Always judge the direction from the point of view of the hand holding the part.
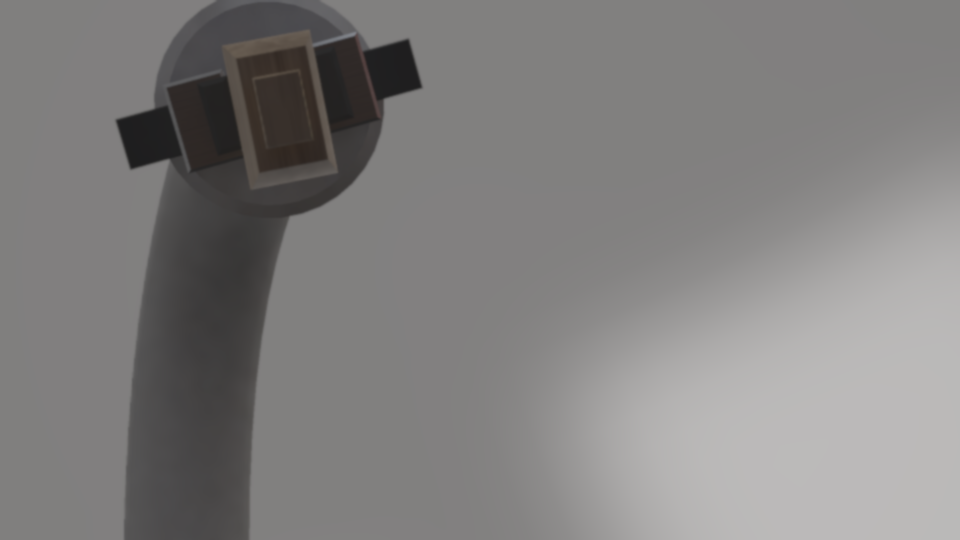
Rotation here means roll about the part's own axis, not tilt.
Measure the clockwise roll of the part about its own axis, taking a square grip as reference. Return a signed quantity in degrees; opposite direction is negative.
-5
